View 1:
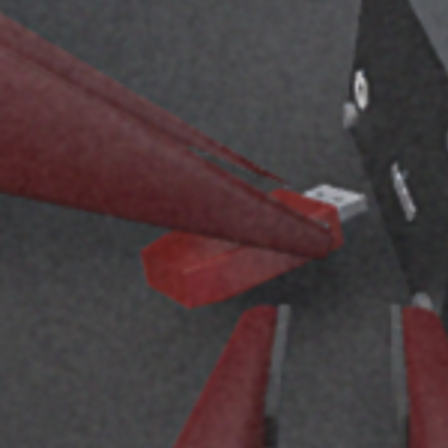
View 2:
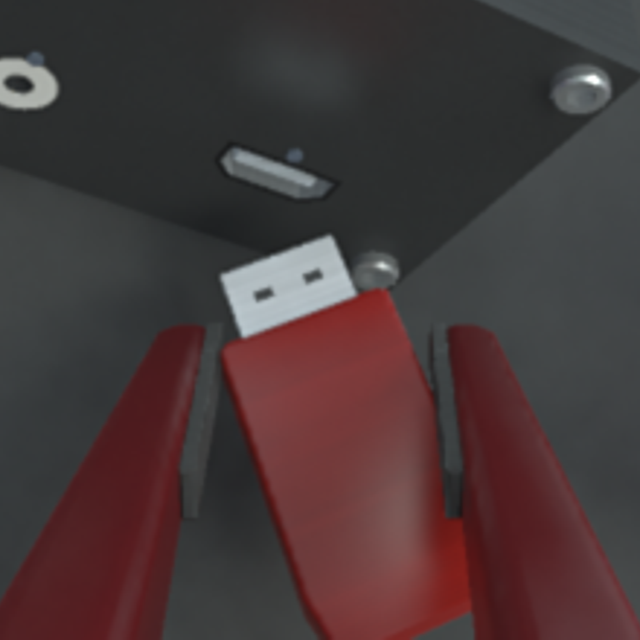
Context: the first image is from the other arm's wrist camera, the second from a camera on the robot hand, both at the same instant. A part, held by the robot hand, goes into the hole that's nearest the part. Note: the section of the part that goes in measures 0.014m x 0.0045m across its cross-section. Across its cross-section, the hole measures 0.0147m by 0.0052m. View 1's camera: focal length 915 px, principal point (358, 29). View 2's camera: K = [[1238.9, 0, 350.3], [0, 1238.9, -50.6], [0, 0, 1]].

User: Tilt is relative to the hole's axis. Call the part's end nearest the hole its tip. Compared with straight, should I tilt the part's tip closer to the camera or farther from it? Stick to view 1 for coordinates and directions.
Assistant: Closer to the camera.
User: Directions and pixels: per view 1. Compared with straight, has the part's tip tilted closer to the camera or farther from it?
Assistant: Farther from the camera.
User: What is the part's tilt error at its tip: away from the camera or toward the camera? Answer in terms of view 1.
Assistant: The tip is off by 20° away from the camera.
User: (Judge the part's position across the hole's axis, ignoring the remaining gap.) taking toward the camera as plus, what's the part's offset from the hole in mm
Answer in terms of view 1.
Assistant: +1.0 mm
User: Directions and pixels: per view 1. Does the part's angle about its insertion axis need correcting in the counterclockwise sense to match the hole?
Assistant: No.
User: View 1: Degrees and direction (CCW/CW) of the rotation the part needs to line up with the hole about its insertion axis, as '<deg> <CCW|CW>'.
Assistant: 31 CW
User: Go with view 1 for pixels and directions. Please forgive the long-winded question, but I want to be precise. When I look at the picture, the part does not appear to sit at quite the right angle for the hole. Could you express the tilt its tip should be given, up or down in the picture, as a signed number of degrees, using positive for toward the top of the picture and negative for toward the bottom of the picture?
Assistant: -13°
